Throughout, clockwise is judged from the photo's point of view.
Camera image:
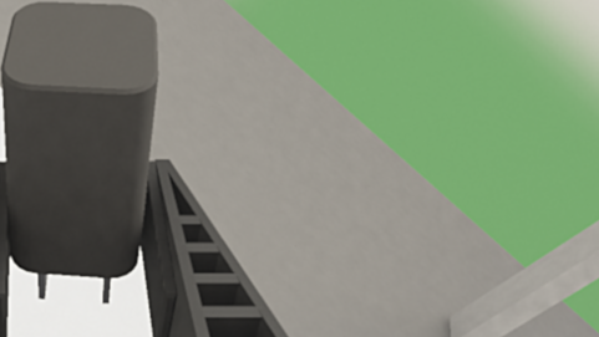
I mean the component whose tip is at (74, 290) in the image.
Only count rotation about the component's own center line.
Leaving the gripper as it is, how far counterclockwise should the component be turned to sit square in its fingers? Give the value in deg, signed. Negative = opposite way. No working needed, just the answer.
5.7

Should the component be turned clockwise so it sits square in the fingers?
No
